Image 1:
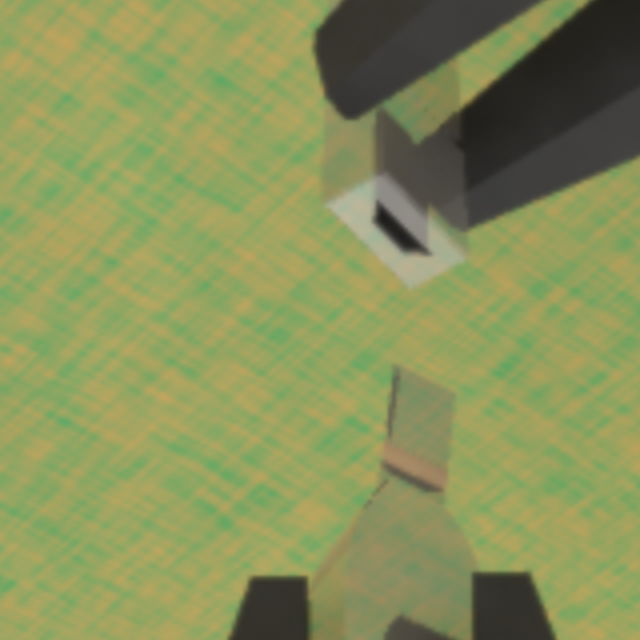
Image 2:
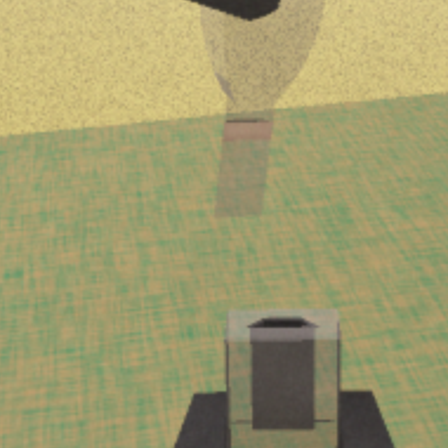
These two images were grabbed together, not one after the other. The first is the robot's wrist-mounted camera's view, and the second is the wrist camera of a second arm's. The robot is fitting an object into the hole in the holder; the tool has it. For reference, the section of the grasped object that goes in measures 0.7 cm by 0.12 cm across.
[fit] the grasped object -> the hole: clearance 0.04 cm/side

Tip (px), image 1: [422, 381]
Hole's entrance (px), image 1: [396, 232]
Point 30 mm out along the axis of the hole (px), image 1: [399, 453]
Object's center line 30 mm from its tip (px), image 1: [393, 619]
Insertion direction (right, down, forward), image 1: [-0.01, -0.59, 0.81]
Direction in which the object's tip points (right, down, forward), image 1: [0.09, -0.52, 0.85]
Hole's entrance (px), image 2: [282, 322]
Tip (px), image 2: [236, 215]
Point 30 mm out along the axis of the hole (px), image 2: [280, 118]
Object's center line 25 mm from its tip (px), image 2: [257, 36]
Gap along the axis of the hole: 15.6 mm
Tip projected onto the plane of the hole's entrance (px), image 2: [238, 317]
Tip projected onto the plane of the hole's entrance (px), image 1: [419, 272]
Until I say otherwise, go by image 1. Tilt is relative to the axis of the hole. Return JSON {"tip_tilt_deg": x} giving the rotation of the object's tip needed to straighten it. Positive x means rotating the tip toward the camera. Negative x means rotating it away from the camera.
{"tip_tilt_deg": 5}
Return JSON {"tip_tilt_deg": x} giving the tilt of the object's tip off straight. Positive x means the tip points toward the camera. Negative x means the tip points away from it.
{"tip_tilt_deg": -5}
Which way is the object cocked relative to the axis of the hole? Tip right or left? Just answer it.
Right
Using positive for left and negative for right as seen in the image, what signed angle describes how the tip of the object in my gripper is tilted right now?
-6°
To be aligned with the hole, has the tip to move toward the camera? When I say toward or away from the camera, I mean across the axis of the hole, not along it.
Yes
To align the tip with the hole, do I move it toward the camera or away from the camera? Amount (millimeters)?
Toward, 5.9 mm
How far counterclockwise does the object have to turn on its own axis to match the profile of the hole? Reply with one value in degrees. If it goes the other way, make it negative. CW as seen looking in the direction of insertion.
-25
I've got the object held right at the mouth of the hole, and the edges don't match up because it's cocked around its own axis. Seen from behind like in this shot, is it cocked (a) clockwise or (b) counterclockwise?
b
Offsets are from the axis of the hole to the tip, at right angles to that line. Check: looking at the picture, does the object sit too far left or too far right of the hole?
Too far right
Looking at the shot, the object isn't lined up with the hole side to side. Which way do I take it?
Left
